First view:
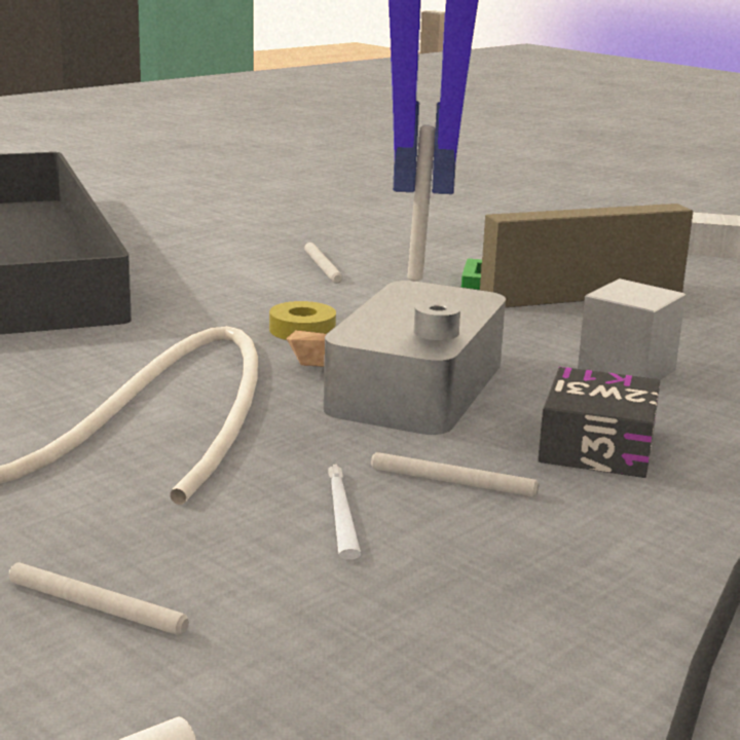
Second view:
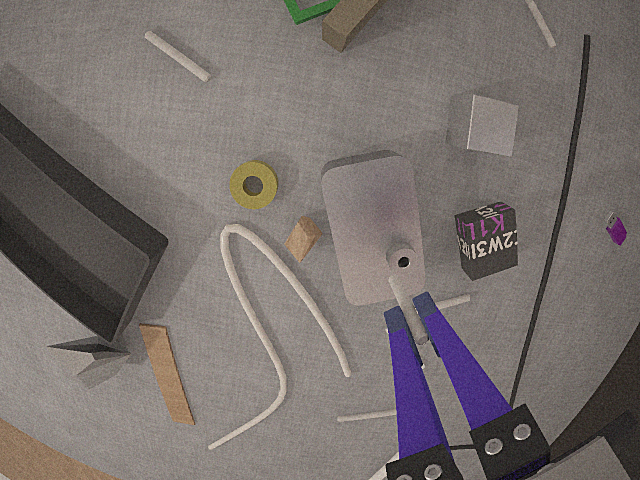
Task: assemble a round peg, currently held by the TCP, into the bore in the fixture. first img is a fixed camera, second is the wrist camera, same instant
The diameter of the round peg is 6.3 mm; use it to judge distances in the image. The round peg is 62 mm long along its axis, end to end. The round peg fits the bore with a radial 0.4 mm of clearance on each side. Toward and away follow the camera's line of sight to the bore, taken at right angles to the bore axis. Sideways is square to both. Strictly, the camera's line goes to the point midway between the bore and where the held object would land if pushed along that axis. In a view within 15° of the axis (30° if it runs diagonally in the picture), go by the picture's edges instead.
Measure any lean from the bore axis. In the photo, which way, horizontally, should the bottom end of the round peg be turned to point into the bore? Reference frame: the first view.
Right
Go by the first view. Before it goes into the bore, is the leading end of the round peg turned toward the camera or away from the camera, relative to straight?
toward
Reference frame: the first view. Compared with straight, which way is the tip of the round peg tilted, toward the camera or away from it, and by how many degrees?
Toward the camera, 2.9°
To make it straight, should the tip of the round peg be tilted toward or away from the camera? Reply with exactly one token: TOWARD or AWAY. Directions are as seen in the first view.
AWAY
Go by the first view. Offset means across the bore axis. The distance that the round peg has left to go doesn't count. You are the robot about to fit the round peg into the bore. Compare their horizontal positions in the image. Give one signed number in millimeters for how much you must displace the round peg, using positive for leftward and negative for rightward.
-9.9 mm
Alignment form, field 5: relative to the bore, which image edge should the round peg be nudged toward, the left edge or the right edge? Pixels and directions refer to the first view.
Right edge
